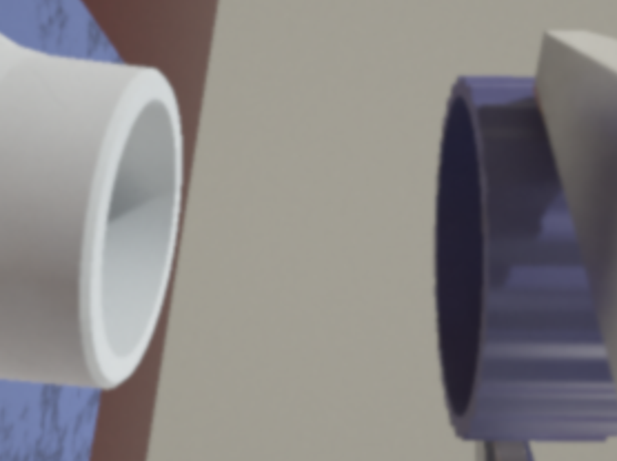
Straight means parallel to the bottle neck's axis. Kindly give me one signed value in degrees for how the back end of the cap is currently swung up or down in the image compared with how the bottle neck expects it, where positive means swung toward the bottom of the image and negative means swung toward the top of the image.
-6°
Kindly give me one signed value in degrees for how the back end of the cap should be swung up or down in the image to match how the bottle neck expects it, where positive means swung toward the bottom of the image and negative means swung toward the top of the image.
+6°
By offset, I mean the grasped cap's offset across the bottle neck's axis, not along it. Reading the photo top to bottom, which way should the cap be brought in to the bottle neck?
Toward the bottom
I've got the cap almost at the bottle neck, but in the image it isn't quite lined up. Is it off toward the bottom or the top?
top
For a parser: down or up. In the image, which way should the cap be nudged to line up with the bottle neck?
down
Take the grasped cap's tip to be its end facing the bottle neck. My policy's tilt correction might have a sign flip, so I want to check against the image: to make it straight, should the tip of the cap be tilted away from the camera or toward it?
The tip should be tilted toward the camera.
